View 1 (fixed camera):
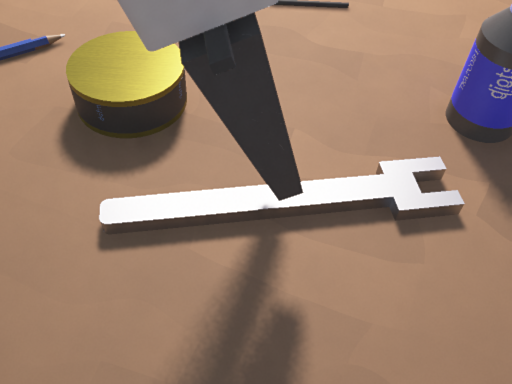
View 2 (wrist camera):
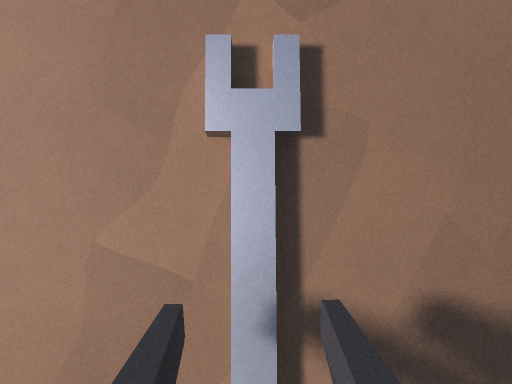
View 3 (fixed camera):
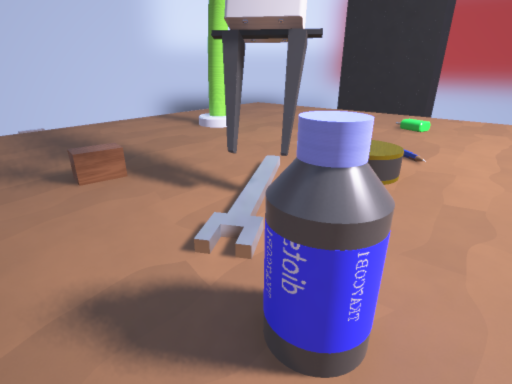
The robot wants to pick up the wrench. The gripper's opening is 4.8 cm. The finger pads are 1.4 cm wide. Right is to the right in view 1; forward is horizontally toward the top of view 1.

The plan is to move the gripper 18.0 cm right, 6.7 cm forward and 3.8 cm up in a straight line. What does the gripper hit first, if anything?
The bottle
